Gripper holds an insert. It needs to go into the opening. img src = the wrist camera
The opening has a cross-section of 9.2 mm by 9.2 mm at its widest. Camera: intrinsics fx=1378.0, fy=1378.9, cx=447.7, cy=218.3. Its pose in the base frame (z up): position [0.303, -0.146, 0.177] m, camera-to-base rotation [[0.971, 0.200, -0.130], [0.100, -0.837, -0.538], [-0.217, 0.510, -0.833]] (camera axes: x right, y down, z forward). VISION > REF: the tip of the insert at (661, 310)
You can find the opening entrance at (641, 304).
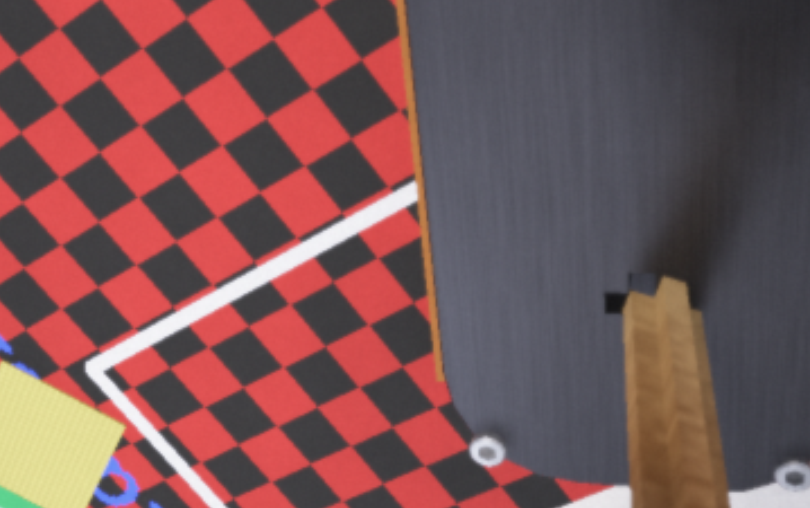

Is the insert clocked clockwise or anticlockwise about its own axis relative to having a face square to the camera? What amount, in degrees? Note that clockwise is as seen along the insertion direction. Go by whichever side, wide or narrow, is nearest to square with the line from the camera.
24 degrees clockwise
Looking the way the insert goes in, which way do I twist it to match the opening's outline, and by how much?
Counterclockwise, 20°
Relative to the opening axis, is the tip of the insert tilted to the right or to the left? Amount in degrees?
6 degrees left
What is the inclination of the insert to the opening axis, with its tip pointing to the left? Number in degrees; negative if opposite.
6
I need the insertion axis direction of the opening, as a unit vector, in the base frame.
[0.00, 0.00, -1.00]
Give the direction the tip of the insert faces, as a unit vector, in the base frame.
[-0.10, -0.16, -0.98]
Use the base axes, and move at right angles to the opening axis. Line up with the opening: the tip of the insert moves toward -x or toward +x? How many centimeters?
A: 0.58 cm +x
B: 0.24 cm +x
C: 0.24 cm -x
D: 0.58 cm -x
C
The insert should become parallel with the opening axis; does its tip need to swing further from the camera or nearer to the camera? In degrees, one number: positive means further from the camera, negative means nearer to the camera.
-9
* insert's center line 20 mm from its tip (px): (669, 394)
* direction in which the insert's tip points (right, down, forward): [0.10, -0.39, 0.92]
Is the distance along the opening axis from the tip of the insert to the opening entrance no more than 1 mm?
yes
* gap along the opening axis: 0.09 cm
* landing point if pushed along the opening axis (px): (662, 305)
